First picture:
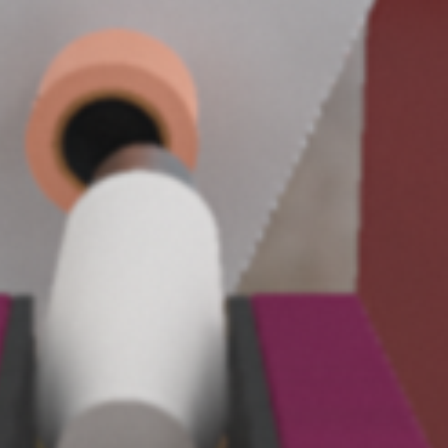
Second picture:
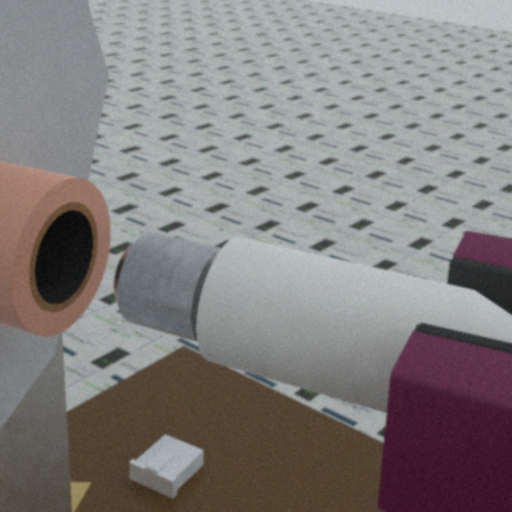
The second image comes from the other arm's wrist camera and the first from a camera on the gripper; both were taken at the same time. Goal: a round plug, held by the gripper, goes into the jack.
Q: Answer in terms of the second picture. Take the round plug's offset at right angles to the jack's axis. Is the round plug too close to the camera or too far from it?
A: Too far
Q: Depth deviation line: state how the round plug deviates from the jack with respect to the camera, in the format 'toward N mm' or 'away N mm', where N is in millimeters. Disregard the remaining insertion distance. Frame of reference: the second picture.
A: away 4.9 mm
